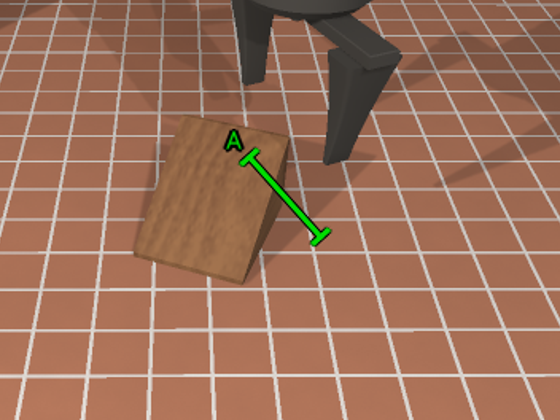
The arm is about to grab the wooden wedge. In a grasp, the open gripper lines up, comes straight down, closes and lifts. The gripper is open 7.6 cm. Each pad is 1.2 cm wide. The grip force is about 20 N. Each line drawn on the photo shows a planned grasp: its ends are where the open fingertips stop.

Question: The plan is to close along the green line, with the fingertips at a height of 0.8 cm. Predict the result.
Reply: It slips out as the fingers close.
